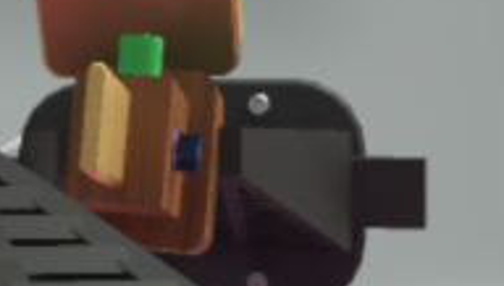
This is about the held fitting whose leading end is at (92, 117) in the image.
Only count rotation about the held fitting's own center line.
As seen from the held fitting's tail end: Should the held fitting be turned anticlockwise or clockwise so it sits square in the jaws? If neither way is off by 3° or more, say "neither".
Clockwise

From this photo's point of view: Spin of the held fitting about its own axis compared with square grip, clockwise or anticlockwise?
Clockwise

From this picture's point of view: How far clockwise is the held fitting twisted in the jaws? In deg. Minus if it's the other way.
5
